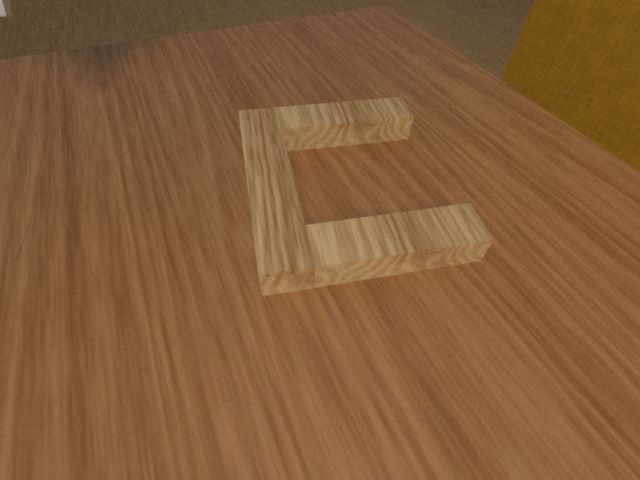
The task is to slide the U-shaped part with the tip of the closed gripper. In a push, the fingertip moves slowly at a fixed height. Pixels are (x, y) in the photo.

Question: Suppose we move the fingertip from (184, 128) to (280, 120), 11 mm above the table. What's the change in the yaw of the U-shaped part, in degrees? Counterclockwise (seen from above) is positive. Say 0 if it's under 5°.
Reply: -15
